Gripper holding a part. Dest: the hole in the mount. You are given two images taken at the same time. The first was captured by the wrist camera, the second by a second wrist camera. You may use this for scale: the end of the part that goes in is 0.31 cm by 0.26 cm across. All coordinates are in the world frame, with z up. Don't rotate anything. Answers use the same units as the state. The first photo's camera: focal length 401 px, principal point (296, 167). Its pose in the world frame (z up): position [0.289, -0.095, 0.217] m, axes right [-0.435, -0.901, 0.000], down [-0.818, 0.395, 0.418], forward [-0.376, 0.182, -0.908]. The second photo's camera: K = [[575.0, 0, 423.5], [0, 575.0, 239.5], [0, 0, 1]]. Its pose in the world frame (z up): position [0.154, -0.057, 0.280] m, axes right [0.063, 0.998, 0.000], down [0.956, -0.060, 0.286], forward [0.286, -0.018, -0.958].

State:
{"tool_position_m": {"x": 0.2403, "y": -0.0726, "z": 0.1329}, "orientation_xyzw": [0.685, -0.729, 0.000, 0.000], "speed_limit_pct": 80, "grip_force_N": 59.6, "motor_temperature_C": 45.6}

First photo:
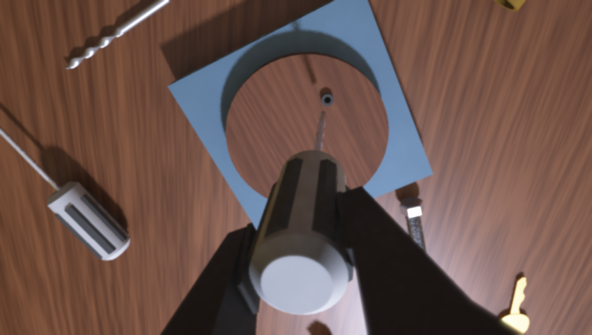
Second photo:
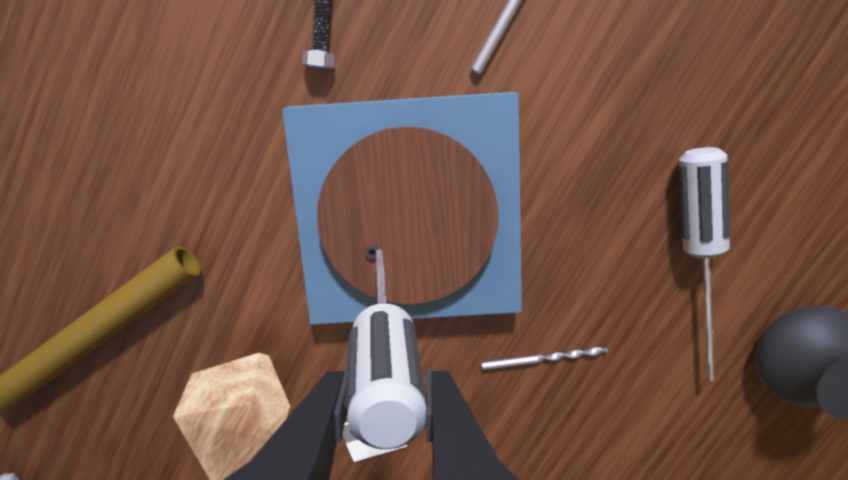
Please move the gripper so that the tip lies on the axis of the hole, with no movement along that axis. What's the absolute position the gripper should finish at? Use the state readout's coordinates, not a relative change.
{"x": 0.2431, "y": -0.0769, "z": 0.1329}
